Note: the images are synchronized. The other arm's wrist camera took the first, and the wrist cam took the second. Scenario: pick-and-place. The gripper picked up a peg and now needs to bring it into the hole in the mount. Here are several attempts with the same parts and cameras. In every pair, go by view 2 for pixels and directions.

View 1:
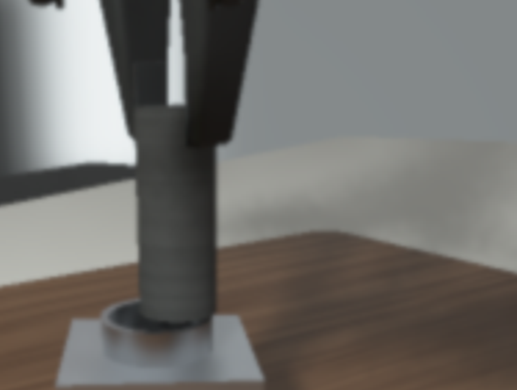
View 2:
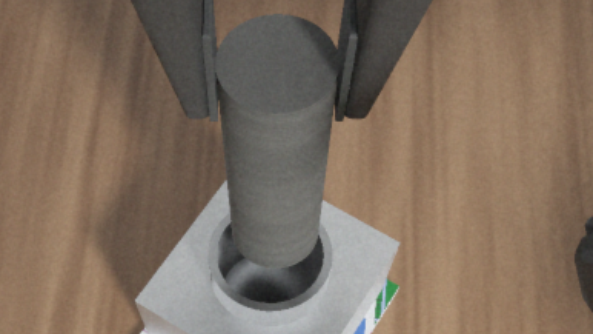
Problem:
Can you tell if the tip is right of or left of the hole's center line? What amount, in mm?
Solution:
Right, 1.0 mm
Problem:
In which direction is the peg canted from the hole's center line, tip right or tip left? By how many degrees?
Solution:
Right, 1 degree
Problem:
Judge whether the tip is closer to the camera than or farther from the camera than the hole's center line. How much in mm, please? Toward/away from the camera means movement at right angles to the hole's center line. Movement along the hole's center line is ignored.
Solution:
Farther, 6.3 mm
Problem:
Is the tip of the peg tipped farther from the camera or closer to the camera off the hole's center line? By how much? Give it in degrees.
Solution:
Closer, 1 degree

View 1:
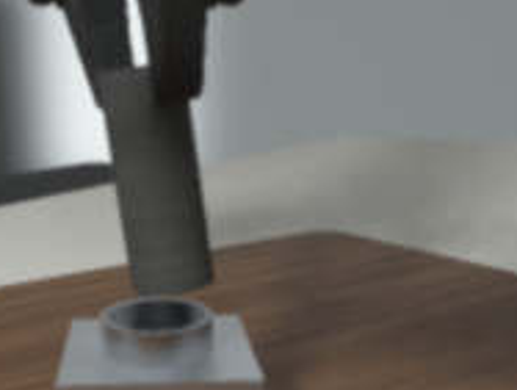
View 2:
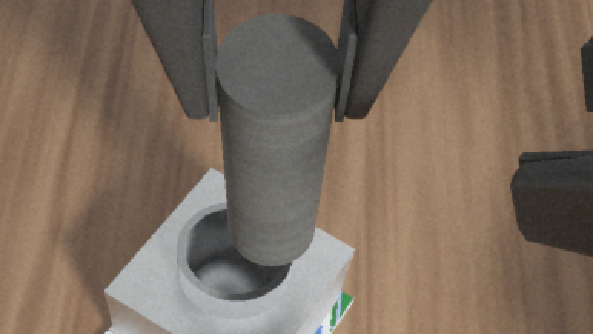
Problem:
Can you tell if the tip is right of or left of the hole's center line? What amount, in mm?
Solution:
Right, 8.4 mm
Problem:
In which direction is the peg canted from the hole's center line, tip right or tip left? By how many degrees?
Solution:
Right, 4 degrees
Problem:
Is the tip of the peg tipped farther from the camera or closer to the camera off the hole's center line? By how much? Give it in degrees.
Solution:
Farther, 6 degrees

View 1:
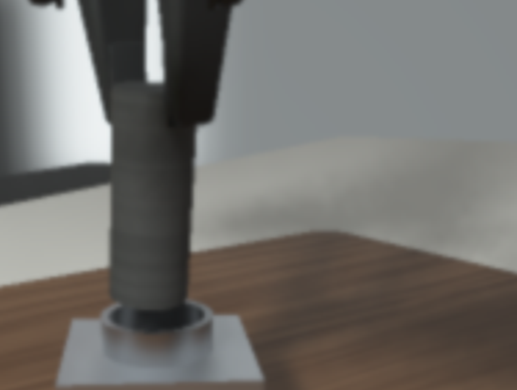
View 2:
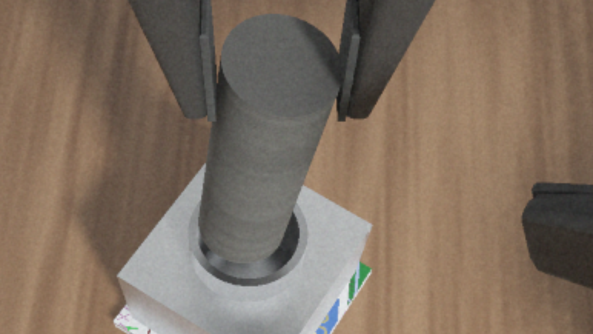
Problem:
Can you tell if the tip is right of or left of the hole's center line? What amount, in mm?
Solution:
Left, 1.7 mm
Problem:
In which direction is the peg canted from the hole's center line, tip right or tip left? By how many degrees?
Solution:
Left, 7 degrees
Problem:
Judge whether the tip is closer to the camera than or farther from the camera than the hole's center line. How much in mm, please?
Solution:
Closer, 1.2 mm
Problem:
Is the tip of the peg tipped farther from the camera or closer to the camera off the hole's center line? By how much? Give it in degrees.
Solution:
0 degrees

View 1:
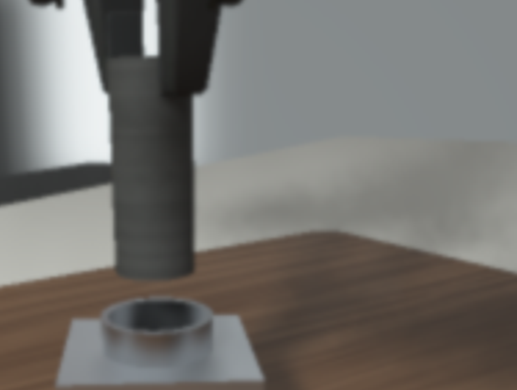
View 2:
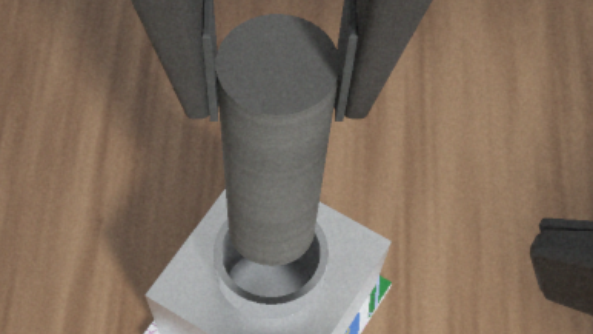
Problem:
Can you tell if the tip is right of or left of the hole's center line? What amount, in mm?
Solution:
0.0 mm
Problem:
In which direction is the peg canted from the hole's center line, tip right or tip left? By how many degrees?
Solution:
0 degrees
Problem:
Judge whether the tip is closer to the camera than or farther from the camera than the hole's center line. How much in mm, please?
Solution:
0.0 mm
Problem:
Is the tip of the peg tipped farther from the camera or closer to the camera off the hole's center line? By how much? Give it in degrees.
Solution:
0 degrees

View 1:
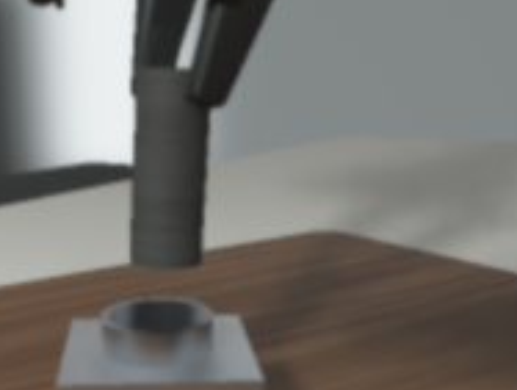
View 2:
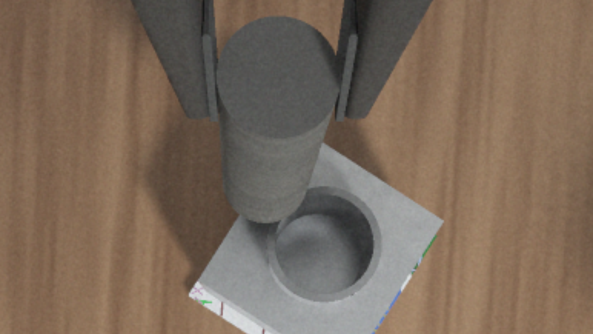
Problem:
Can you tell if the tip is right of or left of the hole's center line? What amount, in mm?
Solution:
Left, 15.5 mm
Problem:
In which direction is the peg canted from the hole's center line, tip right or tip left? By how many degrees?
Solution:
Left, 2 degrees
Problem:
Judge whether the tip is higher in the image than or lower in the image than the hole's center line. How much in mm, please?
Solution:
Higher, 13.9 mm
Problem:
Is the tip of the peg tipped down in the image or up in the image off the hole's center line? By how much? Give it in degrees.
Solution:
Down, 3 degrees

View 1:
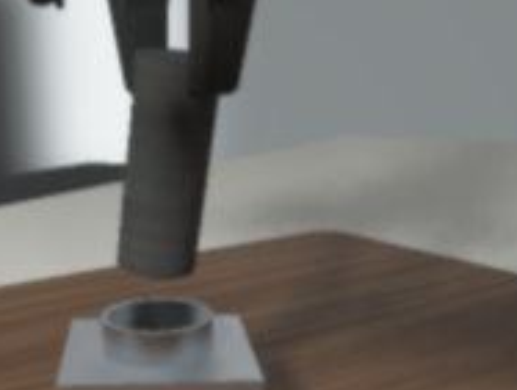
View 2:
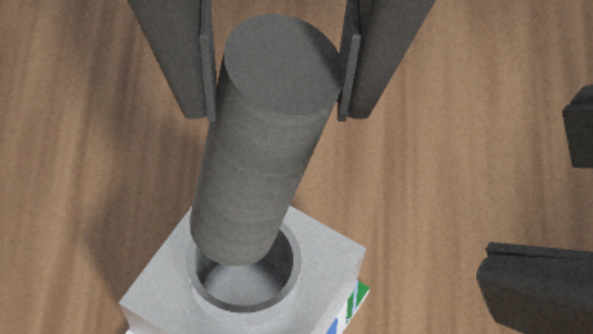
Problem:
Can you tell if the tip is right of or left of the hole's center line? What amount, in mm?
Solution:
Left, 2.3 mm
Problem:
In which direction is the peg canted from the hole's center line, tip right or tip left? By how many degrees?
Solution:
Left, 12 degrees
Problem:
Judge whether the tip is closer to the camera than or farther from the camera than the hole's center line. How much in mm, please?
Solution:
Farther, 2.0 mm
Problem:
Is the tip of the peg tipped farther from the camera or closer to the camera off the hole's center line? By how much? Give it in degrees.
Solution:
Closer, 1 degree
